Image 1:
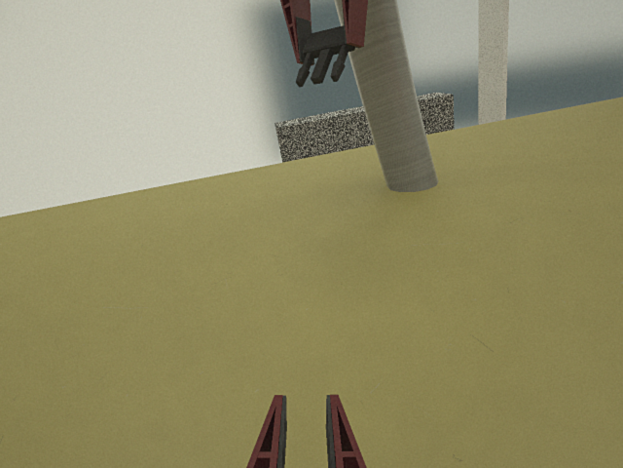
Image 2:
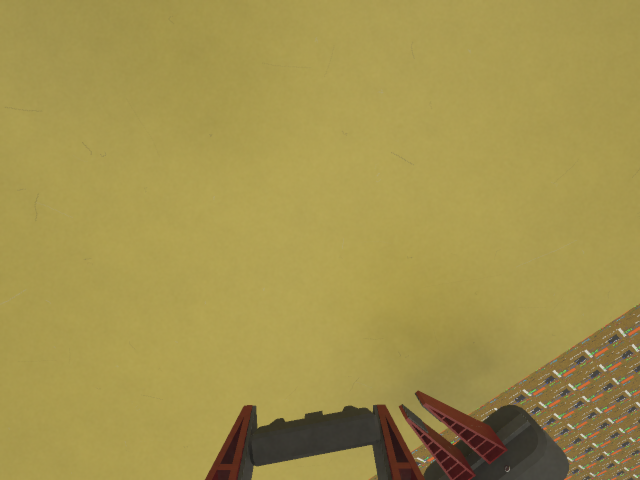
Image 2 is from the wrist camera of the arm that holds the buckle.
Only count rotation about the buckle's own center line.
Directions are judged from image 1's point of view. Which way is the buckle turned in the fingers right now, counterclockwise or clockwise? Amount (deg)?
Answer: 9.3° clockwise
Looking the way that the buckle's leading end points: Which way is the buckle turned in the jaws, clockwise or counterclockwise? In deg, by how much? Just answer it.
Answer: 9.3° counterclockwise
